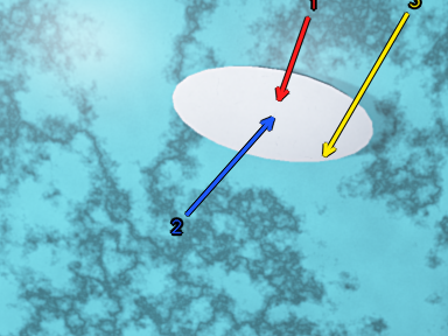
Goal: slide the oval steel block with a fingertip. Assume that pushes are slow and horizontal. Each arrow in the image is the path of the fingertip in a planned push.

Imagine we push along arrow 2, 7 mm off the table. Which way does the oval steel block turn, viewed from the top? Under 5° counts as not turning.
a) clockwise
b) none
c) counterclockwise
b
